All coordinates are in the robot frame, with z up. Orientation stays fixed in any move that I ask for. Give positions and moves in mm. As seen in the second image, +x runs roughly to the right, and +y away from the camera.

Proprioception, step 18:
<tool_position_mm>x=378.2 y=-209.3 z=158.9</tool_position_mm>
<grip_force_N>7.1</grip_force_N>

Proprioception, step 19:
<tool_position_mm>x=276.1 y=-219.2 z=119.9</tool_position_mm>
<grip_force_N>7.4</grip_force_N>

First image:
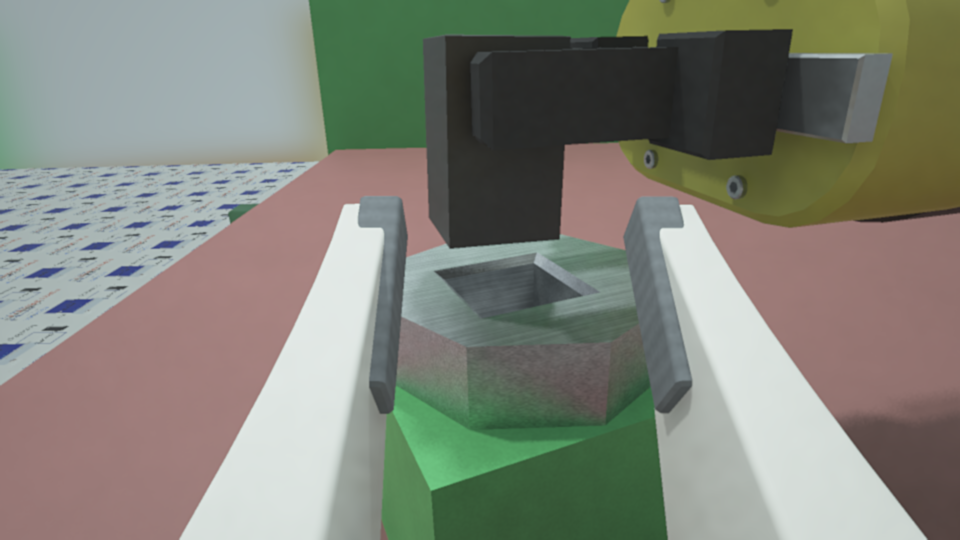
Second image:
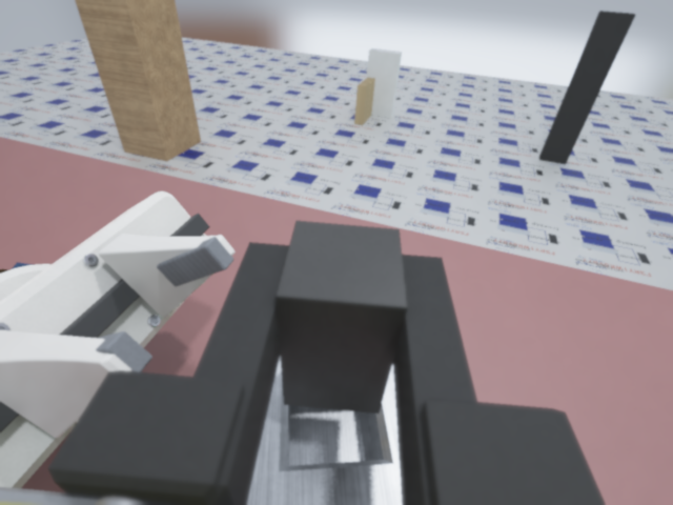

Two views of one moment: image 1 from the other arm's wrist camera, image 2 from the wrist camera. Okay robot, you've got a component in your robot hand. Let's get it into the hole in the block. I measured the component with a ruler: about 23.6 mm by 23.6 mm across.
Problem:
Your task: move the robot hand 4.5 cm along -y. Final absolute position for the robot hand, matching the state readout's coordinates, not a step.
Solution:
x=276.1 y=-264.2 z=119.9

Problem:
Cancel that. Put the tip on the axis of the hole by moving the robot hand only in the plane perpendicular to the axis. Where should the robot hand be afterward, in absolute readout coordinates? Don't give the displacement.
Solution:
x=275.7 y=-224.5 z=119.9

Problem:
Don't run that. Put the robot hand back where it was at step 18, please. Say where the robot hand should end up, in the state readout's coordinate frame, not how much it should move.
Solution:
x=378.2 y=-209.3 z=158.9
